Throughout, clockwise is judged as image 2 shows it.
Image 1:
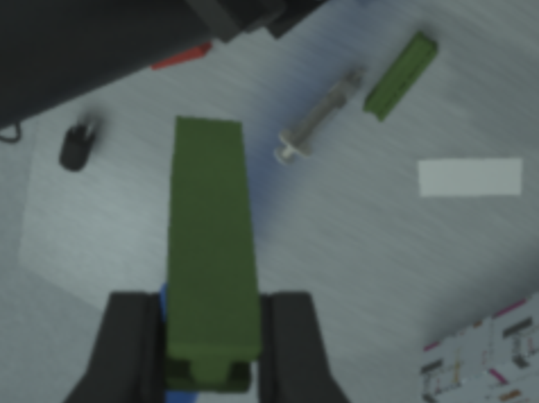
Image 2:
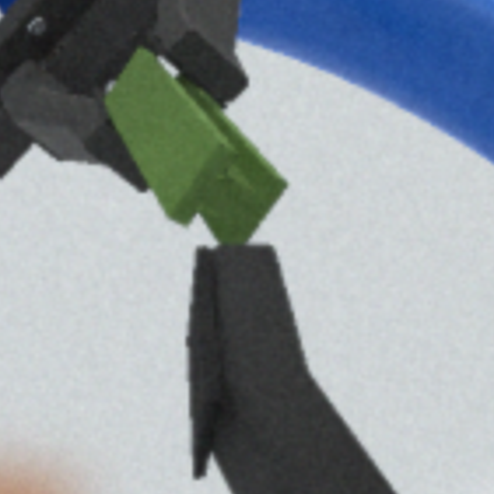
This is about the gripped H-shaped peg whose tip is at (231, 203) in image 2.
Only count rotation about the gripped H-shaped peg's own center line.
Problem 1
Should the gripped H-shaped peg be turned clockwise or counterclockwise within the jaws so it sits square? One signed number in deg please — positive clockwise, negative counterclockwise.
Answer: 8
